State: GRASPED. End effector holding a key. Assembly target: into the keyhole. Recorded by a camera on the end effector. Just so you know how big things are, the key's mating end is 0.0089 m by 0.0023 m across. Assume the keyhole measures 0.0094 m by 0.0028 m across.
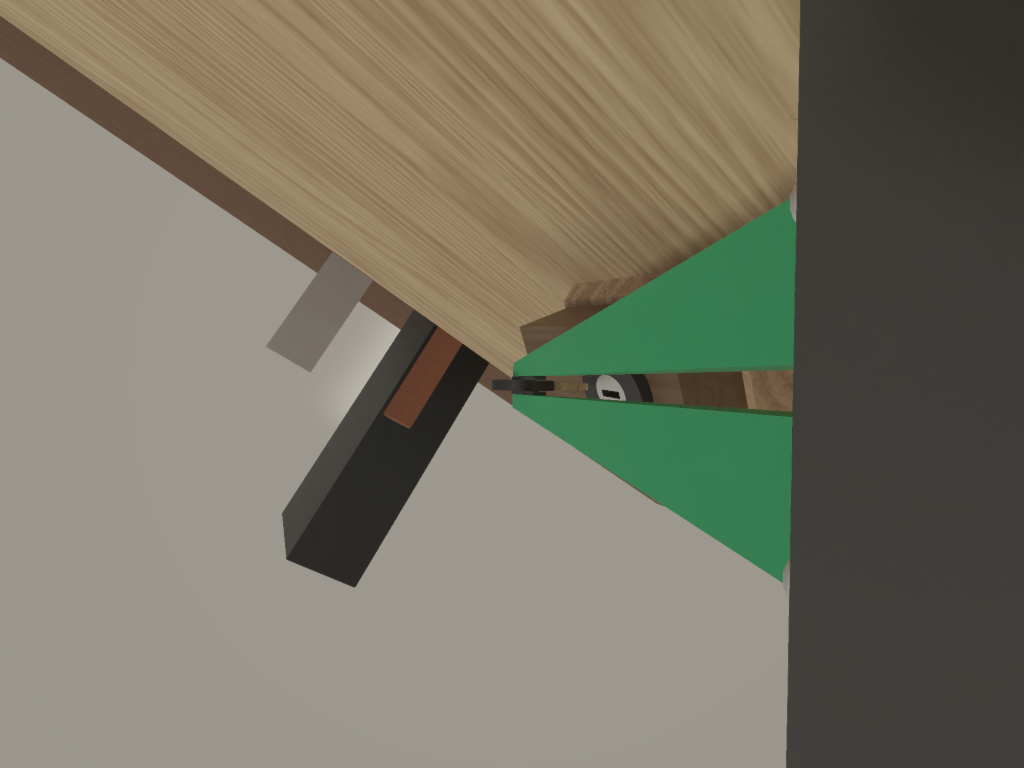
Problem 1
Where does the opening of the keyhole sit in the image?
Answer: (610, 394)
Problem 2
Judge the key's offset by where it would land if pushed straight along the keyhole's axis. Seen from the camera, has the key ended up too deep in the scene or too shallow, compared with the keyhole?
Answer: Too deep
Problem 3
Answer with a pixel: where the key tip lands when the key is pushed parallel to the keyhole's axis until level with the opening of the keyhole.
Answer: (592, 383)
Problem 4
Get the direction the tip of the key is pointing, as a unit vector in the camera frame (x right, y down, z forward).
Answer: [0.75, 0.02, 0.66]
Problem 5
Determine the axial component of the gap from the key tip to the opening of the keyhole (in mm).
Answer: 3.3
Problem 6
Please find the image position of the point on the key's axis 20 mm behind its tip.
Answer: (547, 385)
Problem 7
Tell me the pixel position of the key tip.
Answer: (585, 386)
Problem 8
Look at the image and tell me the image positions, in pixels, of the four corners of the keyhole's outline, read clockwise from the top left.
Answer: (601, 389), (618, 391), (620, 399), (603, 396)
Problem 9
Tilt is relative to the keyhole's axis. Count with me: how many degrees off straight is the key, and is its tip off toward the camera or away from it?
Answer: 20 degrees, away from the camera.
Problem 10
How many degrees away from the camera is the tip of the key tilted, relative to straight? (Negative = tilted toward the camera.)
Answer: 20°
